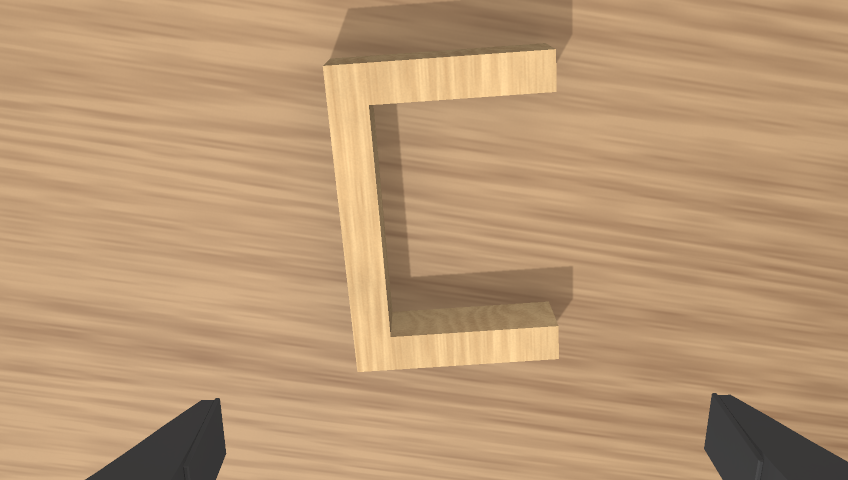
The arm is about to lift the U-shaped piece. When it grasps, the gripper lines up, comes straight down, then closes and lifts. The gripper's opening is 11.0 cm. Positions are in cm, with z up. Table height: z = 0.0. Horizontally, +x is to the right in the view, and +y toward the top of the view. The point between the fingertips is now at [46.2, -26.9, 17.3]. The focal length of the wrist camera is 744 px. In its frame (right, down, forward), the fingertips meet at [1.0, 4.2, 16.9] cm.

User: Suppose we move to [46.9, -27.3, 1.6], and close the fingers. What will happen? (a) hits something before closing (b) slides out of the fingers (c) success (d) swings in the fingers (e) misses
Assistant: c
